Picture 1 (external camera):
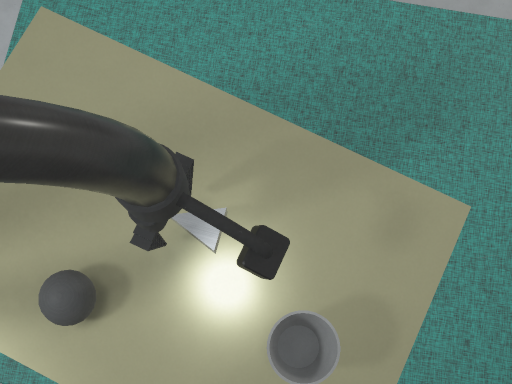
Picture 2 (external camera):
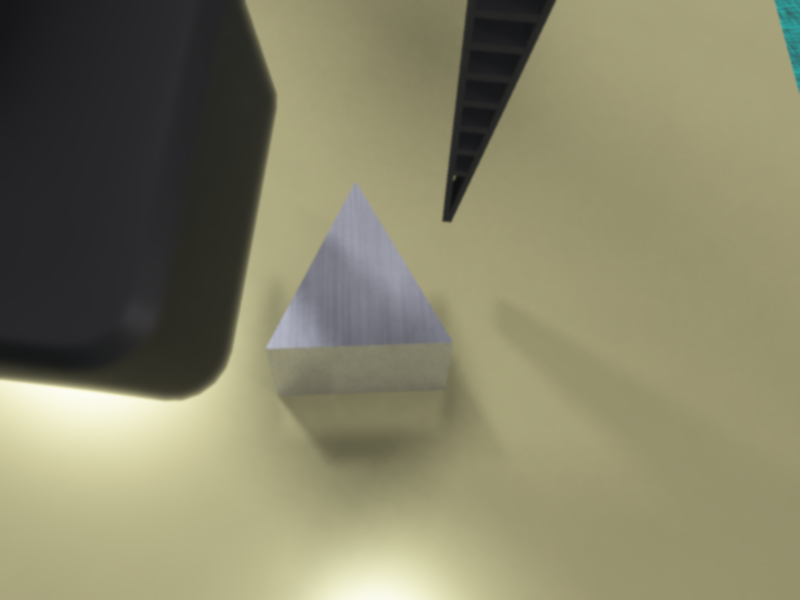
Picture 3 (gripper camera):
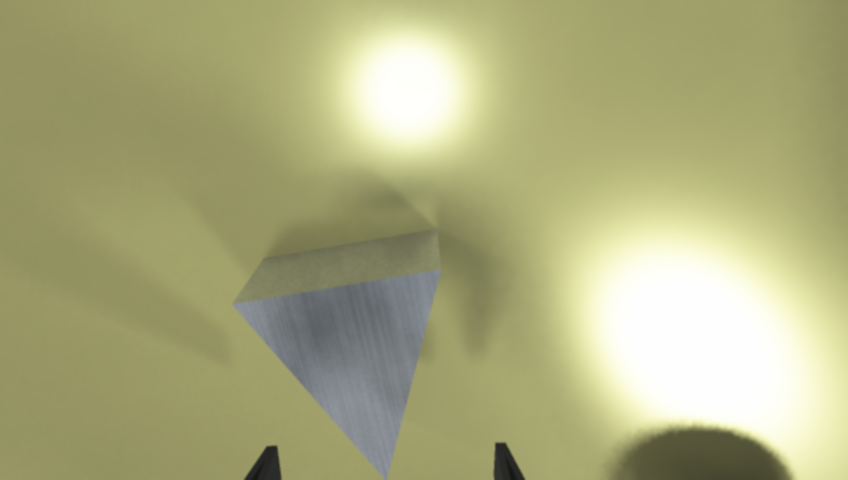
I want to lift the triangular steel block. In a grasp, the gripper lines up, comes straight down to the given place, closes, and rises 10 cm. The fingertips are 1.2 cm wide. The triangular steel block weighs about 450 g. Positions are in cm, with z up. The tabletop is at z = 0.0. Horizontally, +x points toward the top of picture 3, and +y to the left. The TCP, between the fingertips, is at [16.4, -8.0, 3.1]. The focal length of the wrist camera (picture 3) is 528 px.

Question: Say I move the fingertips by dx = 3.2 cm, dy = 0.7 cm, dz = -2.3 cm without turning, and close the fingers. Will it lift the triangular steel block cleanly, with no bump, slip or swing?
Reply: Yes.

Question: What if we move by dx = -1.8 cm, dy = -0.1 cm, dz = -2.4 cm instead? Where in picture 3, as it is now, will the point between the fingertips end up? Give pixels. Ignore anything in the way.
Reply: [395, 450]
